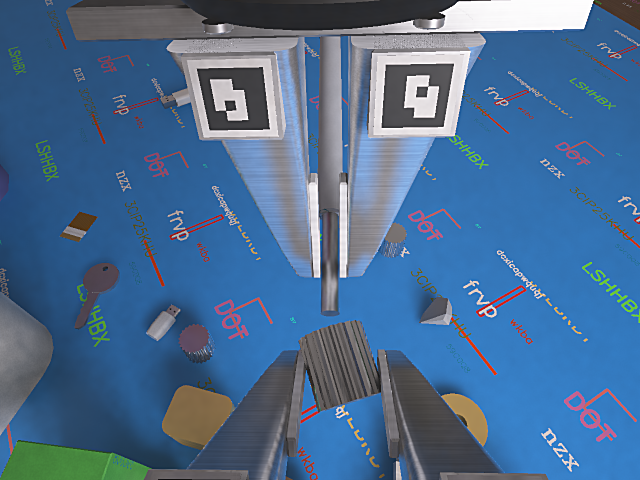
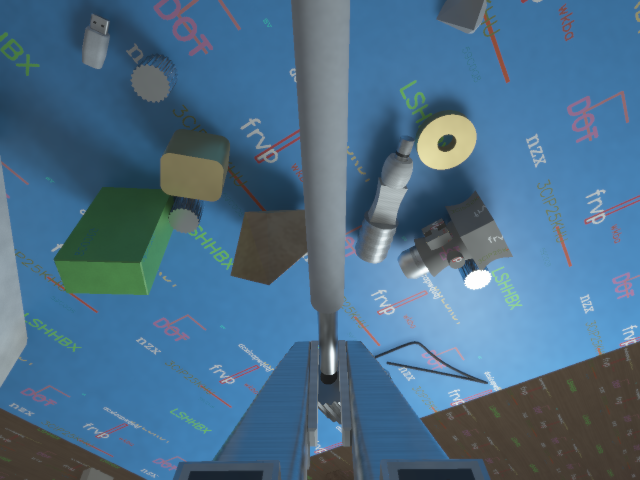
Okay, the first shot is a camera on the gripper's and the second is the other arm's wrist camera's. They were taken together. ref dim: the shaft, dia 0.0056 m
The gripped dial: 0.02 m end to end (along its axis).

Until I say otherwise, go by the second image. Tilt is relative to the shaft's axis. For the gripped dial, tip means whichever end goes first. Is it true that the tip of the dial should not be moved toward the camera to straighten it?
Yes

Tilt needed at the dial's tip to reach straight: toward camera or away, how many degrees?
Away, 5.6°

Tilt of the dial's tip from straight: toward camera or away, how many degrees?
Toward, 5.6°

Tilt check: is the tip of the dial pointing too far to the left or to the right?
left

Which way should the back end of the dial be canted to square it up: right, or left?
It should be canted left.

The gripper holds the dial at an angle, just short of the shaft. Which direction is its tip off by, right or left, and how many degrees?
Left, 16.9 degrees
